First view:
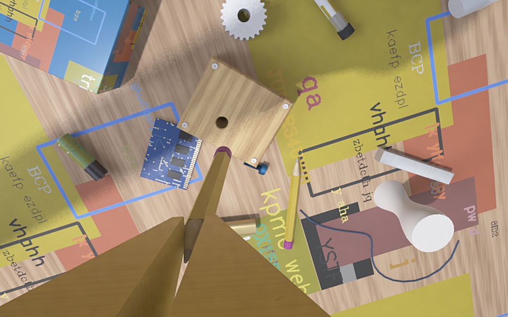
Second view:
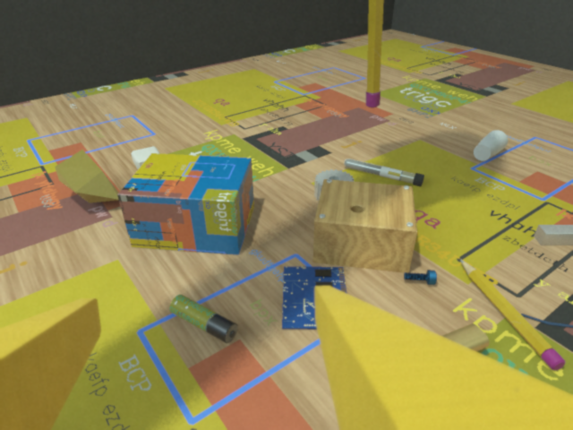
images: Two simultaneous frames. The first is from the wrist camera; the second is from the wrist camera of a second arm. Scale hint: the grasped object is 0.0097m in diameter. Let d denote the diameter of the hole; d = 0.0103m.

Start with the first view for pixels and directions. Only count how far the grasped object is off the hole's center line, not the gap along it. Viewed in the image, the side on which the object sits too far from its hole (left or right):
Right
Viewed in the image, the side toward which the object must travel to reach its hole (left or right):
Left
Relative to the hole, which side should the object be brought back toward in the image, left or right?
Left
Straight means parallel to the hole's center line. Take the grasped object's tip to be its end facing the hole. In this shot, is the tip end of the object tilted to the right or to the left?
It's tilted to the right.
